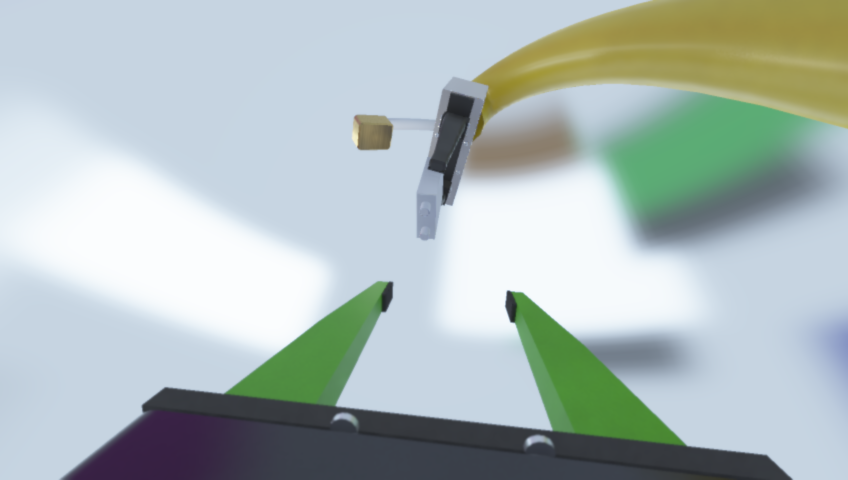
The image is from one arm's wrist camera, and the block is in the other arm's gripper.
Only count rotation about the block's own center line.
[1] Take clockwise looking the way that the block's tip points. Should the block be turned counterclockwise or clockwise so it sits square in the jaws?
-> Counterclockwise
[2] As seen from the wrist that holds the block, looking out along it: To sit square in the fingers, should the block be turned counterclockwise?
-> Yes
